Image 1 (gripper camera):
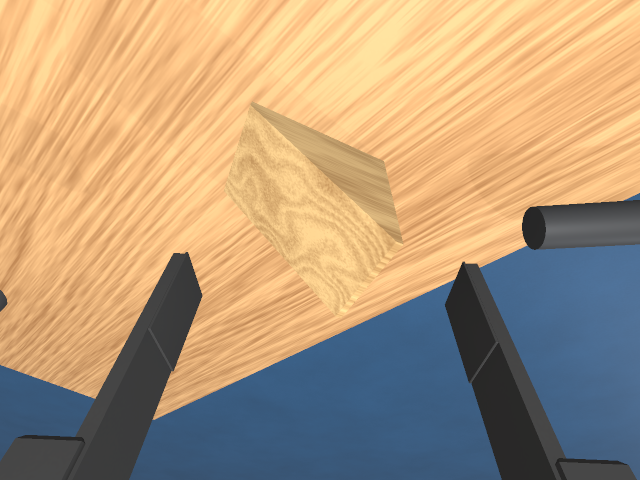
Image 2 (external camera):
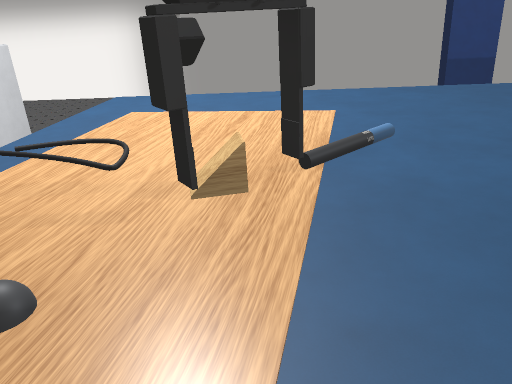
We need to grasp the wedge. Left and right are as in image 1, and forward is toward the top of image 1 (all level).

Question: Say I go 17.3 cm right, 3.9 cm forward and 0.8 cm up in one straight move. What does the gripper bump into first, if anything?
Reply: The wedge
